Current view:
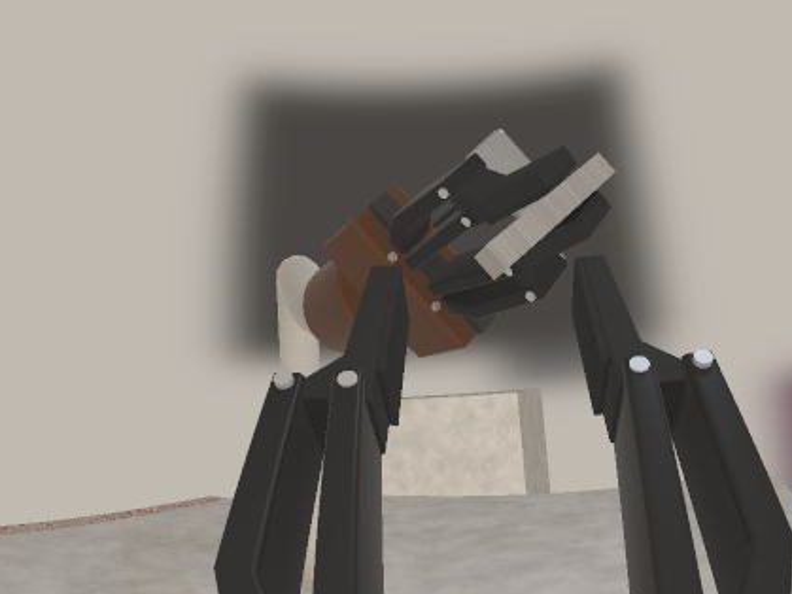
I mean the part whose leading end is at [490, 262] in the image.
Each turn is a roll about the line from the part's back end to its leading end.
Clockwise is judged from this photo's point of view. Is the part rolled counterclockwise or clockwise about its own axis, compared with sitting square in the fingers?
Counterclockwise
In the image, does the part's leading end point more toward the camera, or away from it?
Toward
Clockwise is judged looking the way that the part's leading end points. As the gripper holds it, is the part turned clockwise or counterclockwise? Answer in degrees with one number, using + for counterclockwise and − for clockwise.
-12
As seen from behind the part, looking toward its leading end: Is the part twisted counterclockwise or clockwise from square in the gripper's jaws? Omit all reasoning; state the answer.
Clockwise
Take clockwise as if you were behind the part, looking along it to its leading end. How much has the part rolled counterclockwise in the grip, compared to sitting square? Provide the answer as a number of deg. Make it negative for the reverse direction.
-12
